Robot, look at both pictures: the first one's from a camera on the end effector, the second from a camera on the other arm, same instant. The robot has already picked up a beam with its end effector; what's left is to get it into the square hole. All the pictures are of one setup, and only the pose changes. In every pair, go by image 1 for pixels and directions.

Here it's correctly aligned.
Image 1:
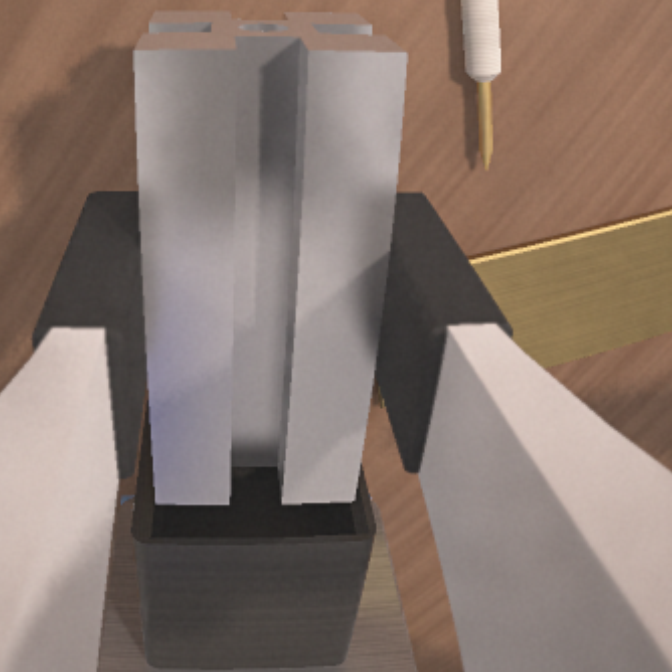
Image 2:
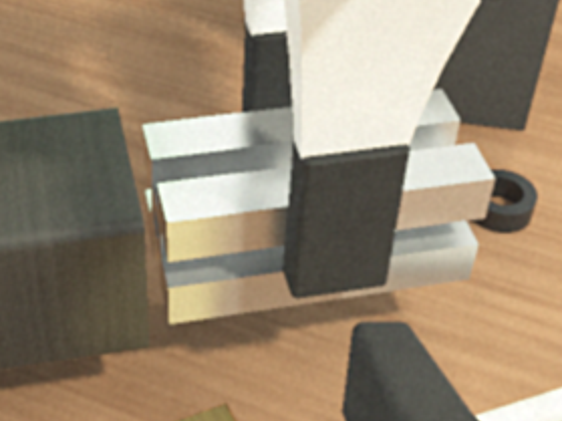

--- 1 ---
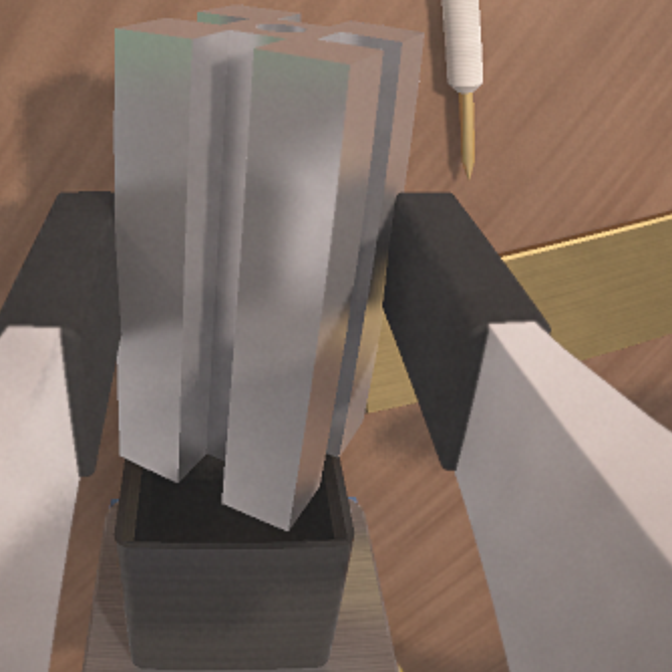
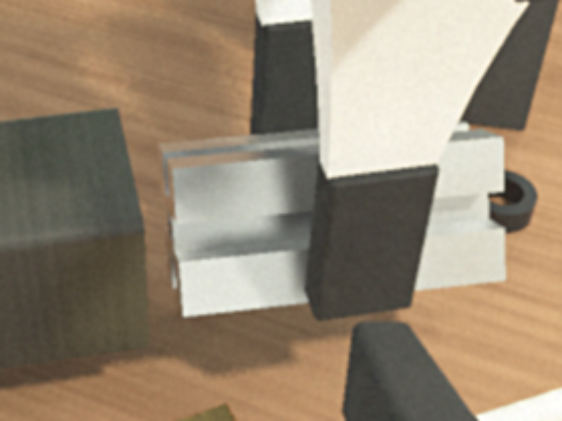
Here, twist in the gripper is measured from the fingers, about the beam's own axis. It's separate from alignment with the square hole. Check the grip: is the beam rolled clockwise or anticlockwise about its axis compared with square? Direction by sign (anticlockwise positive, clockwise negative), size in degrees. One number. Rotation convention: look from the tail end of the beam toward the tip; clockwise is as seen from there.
-30.7

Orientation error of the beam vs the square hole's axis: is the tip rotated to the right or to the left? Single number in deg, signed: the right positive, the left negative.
-2.6

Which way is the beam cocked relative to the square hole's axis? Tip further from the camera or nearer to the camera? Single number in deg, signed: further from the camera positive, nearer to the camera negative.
-0.1

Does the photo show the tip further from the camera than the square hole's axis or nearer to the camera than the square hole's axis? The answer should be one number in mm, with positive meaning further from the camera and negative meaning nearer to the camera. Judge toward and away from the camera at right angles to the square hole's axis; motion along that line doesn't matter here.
-1.1

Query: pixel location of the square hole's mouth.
(232, 467)

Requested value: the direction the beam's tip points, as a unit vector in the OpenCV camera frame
[-0.04, 0.92, 0.38]

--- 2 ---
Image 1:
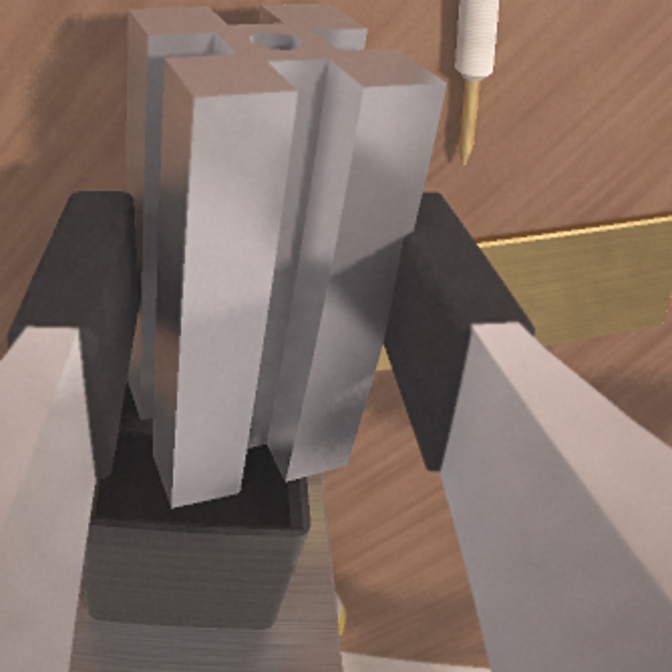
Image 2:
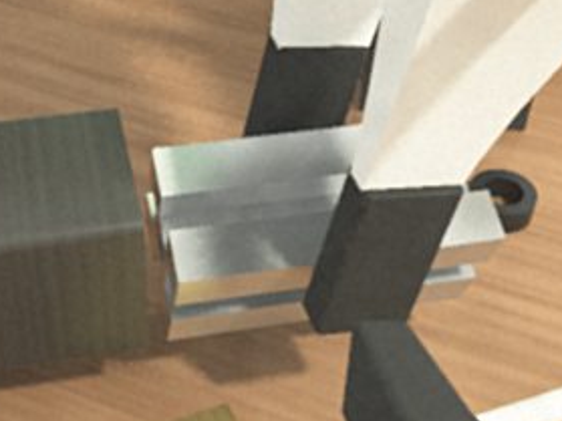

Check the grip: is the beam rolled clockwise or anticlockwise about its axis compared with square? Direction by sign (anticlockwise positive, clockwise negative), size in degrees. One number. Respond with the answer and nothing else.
18.3

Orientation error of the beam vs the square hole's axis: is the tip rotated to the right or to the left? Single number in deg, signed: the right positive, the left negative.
1.1

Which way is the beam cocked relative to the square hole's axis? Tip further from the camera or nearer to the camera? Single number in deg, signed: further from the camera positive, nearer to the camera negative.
-1.4

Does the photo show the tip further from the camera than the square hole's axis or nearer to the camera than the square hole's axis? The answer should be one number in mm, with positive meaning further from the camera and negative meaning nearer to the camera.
1.8

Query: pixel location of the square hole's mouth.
(196, 441)

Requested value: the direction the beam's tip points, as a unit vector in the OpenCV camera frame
[-0.06, 0.85, 0.52]

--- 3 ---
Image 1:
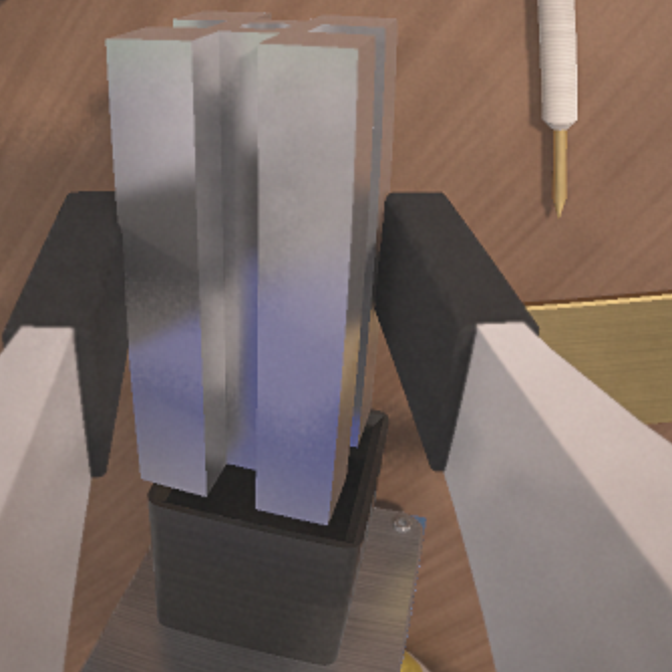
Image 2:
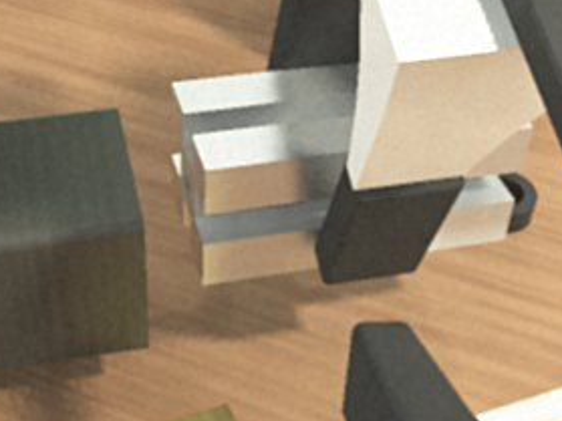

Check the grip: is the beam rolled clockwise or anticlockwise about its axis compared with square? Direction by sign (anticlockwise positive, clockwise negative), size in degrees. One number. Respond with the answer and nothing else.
-21.9

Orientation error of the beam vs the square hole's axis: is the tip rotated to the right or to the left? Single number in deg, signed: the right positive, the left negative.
1.5

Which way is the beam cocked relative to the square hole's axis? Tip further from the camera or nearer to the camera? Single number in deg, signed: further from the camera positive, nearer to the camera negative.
-1.8

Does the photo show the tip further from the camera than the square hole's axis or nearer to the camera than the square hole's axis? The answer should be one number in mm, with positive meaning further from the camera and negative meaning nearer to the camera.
-9.9

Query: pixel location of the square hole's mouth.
(277, 456)

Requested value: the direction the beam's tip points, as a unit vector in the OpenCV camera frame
[0.03, 0.94, 0.35]

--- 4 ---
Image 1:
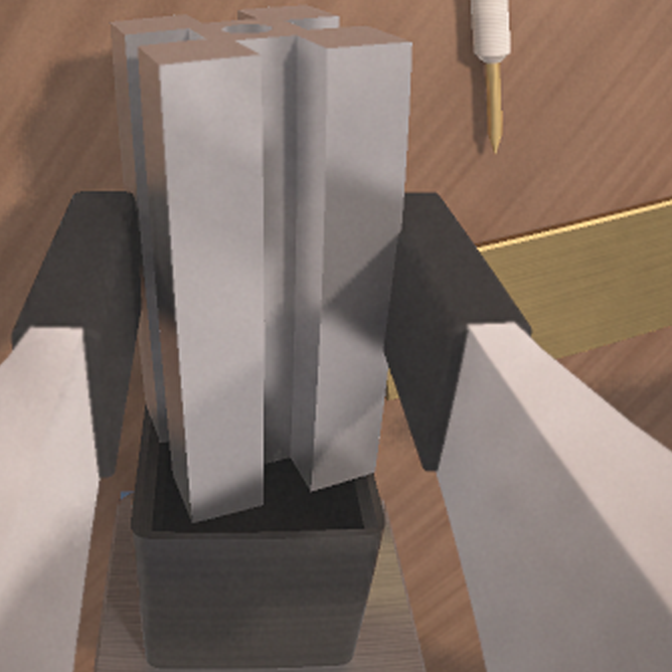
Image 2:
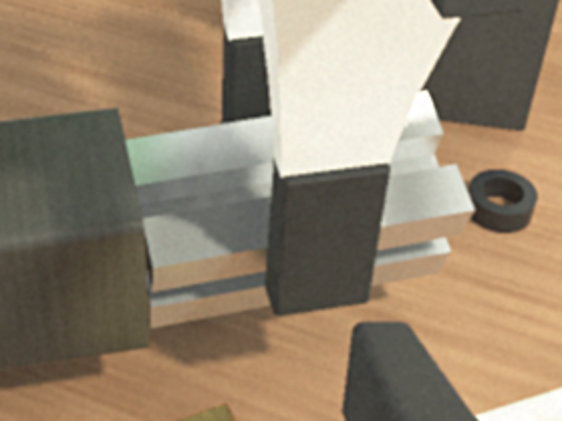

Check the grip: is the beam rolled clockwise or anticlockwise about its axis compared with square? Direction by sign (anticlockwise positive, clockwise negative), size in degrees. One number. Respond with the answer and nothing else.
17.5

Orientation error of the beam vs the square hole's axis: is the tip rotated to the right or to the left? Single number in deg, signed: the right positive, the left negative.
2.0

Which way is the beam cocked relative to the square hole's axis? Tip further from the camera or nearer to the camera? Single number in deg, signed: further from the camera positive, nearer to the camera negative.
1.2

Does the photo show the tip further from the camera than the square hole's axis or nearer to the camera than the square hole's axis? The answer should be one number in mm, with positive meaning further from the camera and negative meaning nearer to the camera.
3.0

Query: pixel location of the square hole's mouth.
(254, 453)

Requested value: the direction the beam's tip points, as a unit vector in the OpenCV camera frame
[0.04, 0.92, 0.40]
